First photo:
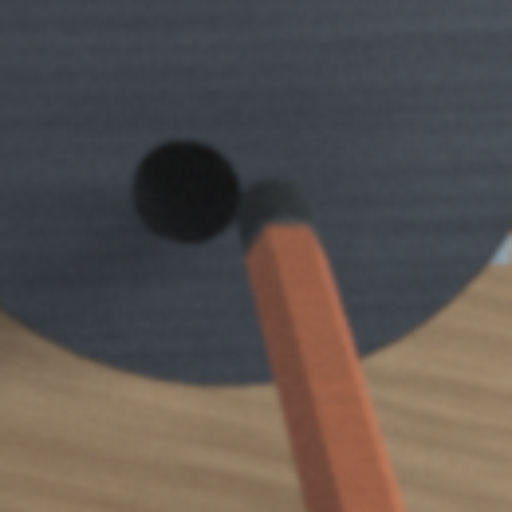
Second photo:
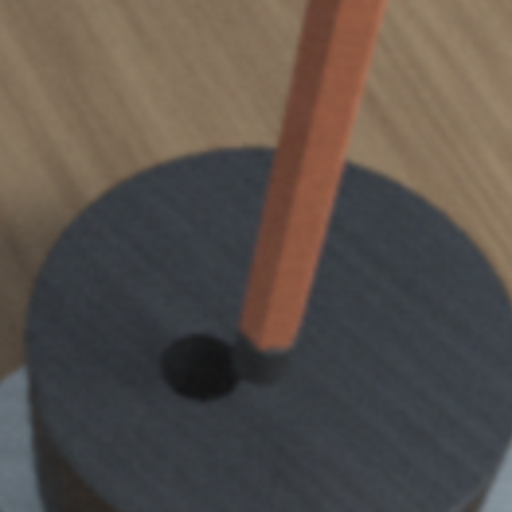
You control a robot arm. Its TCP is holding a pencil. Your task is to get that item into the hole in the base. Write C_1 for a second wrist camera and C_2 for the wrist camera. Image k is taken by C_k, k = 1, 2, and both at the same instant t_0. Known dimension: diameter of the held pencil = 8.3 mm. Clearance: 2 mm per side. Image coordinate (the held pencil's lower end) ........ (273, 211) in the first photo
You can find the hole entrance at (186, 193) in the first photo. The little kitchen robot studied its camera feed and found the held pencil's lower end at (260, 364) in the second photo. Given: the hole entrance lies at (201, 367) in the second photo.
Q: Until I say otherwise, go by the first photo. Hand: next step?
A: Swing the pencil's back end 4° left, pivoting on its leading end. Shift the pencil 9.2 mm left and 1.7 mm away from the camera. Then slide it straight in.

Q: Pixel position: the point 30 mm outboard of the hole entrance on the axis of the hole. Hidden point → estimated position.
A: (190, 315)

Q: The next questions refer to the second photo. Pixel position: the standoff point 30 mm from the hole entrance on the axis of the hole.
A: (213, 247)

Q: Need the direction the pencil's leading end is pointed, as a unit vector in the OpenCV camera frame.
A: [-0.24, 0.39, 0.89]

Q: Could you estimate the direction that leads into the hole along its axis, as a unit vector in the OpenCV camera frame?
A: [-0.21, 0.45, 0.87]

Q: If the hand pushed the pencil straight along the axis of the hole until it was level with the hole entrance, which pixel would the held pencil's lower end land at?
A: (254, 400)

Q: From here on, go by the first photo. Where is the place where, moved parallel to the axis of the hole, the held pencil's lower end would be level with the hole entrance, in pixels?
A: (268, 175)
